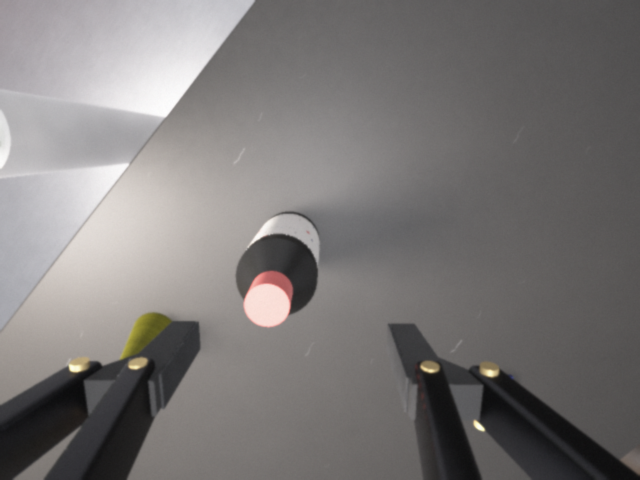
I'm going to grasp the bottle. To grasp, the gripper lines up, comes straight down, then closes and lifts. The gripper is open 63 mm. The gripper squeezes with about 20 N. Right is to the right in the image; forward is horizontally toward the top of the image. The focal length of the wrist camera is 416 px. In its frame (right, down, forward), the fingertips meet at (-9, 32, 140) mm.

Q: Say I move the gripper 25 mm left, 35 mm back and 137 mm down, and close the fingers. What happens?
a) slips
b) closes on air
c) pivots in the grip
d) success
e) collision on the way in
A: d

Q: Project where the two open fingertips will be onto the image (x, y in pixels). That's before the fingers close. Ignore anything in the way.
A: (225, 291) and (318, 292)

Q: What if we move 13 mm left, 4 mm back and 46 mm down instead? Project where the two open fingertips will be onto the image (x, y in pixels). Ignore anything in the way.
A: (202, 297) and (343, 299)

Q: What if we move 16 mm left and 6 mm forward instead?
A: (150, 318) and (338, 320)
